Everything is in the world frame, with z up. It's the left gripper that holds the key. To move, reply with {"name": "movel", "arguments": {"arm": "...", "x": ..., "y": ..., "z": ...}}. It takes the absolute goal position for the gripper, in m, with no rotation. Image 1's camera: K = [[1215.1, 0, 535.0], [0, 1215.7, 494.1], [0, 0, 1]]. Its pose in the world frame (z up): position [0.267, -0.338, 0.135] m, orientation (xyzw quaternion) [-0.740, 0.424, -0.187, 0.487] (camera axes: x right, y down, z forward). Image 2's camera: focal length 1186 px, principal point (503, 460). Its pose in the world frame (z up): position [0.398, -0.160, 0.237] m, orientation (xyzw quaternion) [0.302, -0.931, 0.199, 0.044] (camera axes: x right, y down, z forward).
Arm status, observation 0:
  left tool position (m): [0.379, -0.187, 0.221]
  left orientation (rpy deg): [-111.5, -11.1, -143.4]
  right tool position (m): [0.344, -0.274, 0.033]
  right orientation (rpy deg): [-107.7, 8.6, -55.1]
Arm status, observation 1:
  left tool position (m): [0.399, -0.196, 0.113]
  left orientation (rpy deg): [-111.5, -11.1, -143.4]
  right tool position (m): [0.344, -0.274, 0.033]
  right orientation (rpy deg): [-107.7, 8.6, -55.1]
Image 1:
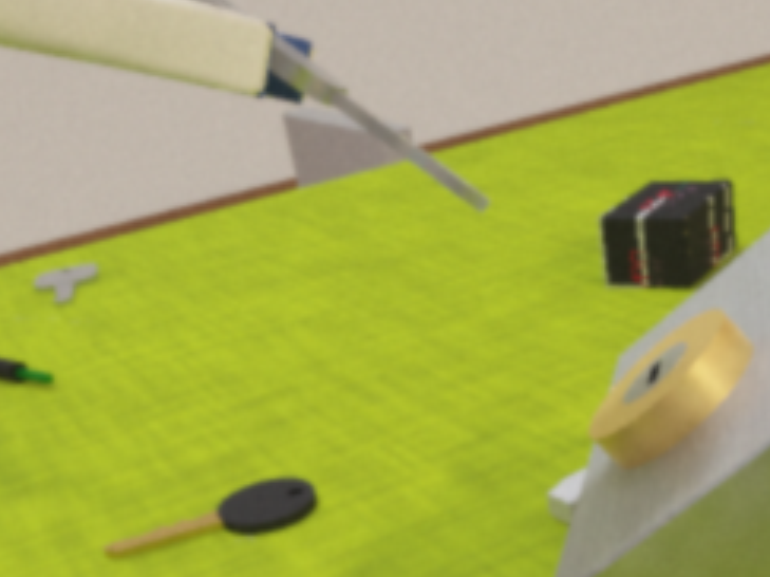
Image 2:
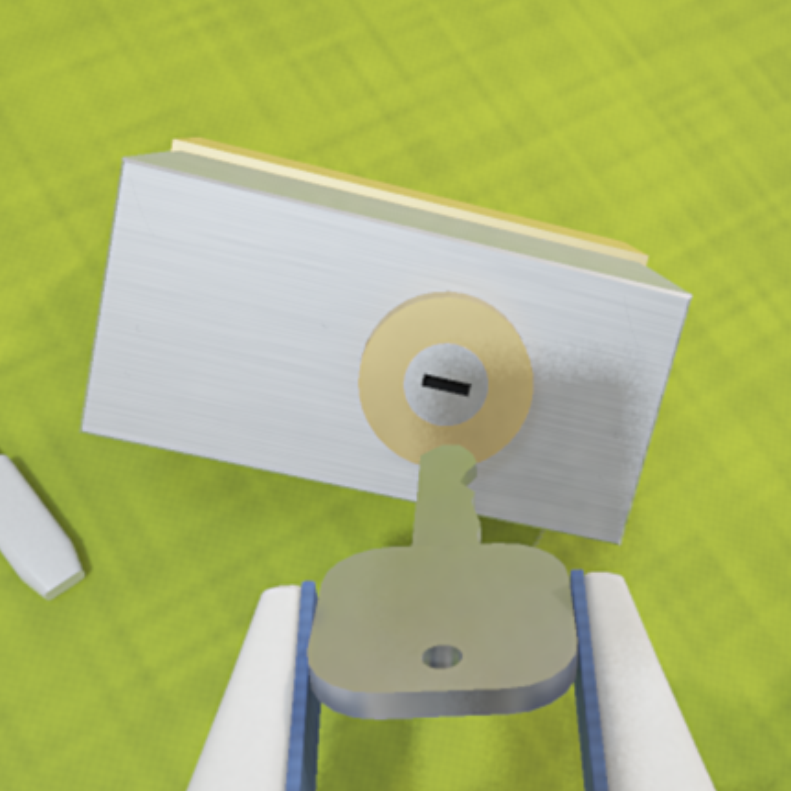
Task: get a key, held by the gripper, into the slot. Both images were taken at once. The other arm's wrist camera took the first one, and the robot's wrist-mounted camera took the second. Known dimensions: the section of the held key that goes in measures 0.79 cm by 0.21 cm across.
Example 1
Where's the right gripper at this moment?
[0.344, -0.274, 0.033]
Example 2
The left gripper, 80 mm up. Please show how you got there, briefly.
Now at [0.399, -0.196, 0.113]
Move by [0.000, 0.000, 0.080]
x: 0.399 + 0.000 = 0.399
y: -0.196 + 0.000 = -0.196
z: 0.113 + 0.080 = 0.193
Answer: {"name": "movel", "arguments": {"arm": "left", "x": 0.399, "y": -0.196, "z": 0.193}}
